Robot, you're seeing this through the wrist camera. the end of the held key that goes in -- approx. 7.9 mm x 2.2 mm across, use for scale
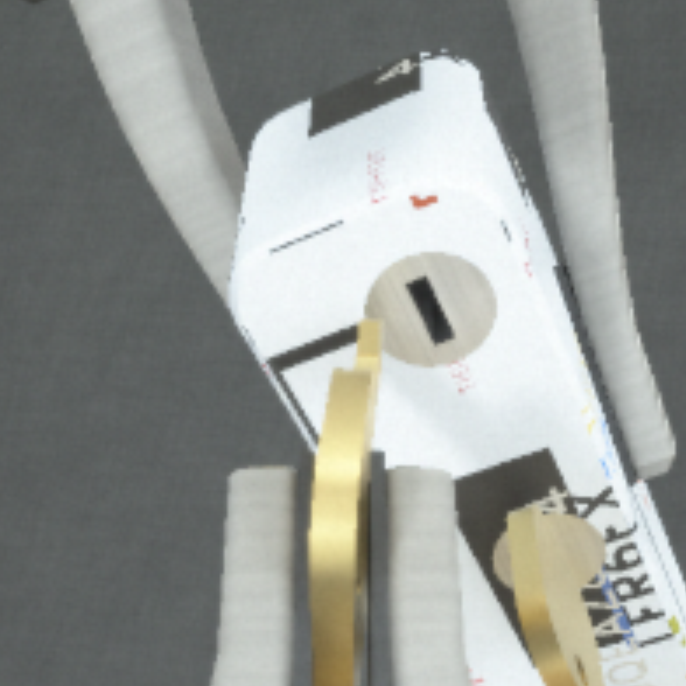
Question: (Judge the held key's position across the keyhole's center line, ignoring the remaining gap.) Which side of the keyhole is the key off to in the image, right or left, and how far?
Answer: Left, 6 mm

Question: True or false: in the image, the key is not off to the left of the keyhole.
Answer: False

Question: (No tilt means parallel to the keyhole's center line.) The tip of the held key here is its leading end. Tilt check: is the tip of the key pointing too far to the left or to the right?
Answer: right

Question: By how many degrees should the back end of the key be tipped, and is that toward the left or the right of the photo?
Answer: 3.1°, toward the right.

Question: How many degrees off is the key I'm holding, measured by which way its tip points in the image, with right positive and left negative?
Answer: 3.1°

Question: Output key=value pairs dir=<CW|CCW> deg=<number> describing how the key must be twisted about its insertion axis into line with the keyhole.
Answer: dir=CCW deg=25.1

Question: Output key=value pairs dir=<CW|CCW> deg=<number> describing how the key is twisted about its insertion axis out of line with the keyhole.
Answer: dir=CW deg=25.1

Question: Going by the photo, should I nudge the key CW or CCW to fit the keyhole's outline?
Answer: Nudge it 25.1° CCW.

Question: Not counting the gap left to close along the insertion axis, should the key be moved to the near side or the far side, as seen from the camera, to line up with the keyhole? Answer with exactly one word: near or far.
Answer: near

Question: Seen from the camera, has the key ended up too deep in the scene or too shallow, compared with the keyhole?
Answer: Too deep

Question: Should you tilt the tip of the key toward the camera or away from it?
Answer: toward
